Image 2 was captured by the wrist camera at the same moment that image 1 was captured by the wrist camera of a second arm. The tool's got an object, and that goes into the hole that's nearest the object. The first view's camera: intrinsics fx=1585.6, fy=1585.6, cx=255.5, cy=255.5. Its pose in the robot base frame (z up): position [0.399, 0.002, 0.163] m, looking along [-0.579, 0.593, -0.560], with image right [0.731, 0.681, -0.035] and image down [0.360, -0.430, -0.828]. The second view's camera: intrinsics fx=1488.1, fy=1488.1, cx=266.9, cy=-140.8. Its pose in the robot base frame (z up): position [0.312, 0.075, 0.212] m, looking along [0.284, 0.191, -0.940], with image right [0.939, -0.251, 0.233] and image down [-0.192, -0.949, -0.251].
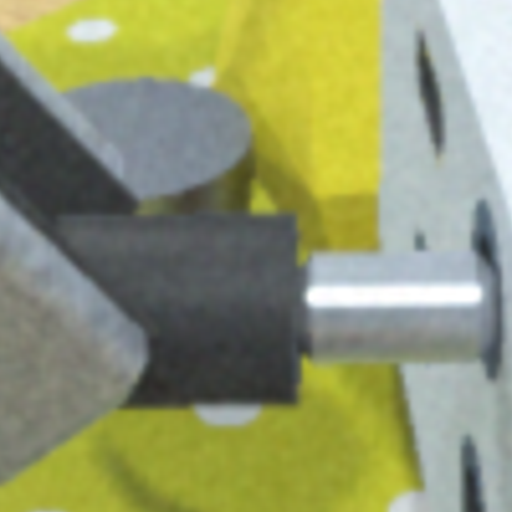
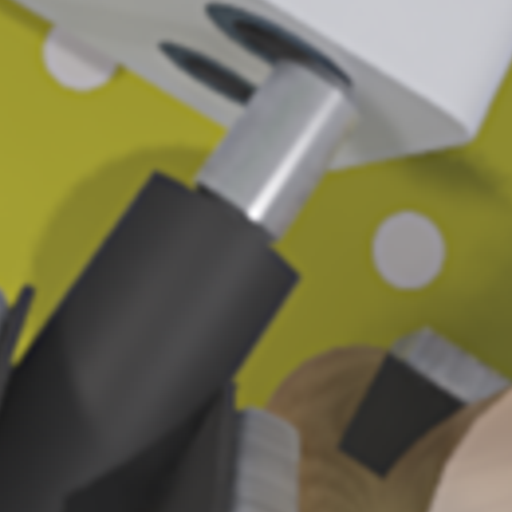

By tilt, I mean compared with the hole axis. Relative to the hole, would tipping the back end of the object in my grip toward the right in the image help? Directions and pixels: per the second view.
Yes
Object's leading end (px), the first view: [492, 306]
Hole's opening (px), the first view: [486, 289]
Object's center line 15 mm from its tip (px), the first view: [282, 309]
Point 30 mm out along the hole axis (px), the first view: [83, 312]
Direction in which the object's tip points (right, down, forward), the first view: [1.00, -0.02, -0.08]
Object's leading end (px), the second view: [327, 78]
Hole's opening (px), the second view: [277, 47]
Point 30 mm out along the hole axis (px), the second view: [86, 392]
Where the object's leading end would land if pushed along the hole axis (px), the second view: [329, 73]
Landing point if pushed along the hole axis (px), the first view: [498, 306]

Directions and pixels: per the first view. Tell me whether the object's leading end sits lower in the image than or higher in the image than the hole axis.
Lower

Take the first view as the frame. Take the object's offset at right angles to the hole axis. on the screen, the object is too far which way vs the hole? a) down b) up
a
